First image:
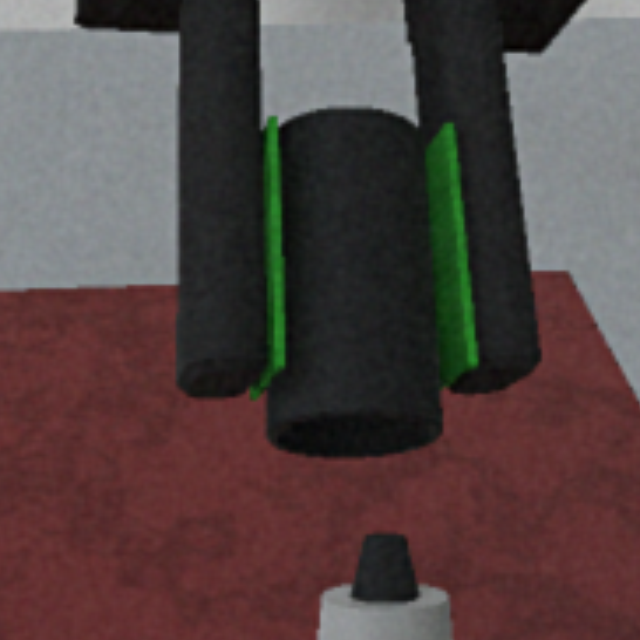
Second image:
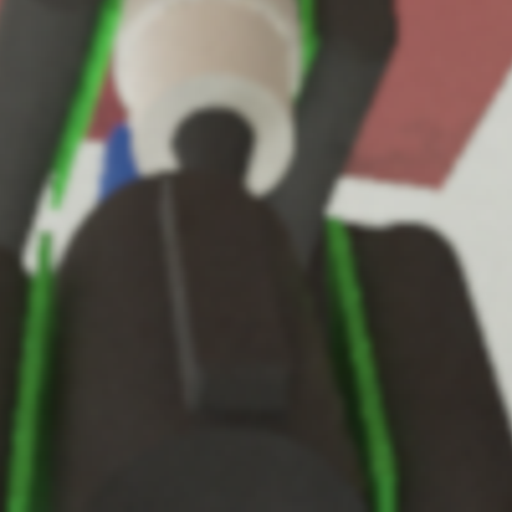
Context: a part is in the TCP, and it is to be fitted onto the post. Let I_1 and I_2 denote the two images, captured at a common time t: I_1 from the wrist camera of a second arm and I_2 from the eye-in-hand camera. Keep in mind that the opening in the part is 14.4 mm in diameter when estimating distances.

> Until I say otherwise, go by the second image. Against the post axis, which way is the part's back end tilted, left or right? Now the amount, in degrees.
3° right

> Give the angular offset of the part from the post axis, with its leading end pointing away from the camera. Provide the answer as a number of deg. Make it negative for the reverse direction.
+19

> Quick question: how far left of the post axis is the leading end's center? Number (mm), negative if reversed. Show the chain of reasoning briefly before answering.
Leading end at (177, 298), post at (216, 195)
Gap along the axis ≈ 8.8 mm
Pushed straight on, it lands at (174, 196)
Its miss has a component of 41.7 px left
Scale that way ≈ 14.3 px/mm
Offset = 41.7 / 14.3 = 2.9 mm
=> +2.9

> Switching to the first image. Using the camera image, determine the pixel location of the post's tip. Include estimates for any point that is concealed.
(385, 536)

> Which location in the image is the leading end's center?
(354, 437)

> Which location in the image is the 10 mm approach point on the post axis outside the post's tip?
(384, 423)

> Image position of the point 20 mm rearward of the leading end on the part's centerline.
(349, 237)

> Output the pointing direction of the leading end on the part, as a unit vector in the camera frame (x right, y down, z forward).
[0.03, 0.85, -0.53]

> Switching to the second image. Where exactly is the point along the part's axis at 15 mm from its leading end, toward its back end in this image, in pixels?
(195, 427)

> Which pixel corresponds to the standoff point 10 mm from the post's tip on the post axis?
(223, 312)

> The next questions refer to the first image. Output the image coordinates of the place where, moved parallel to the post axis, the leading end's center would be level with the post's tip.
(354, 537)

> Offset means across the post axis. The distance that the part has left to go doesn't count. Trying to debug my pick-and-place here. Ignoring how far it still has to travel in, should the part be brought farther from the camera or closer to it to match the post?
Farther

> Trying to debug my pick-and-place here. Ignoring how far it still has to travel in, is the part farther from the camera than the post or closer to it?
Closer

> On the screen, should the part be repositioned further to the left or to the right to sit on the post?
It should be repositioned further to the right.
